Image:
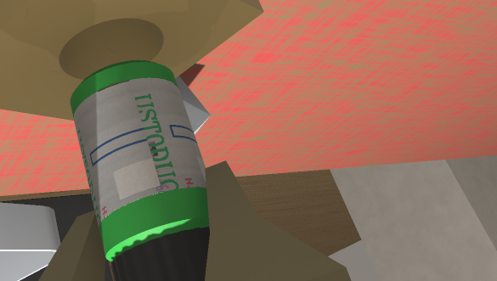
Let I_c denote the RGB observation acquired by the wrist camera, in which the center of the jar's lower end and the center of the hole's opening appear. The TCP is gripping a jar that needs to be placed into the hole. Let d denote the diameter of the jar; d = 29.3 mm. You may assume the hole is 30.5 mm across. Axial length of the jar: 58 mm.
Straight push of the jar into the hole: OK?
Yes. It's lined up and straight, so guide it straight in.
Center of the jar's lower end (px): (121, 86)
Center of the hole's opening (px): (112, 51)
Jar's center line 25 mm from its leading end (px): (145, 169)
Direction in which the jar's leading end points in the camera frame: [-0.27, -0.84, 0.48]
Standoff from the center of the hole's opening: 11.6 mm
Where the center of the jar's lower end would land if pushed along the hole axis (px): (111, 51)
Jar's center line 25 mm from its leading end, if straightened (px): (145, 169)
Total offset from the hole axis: 0.2 mm
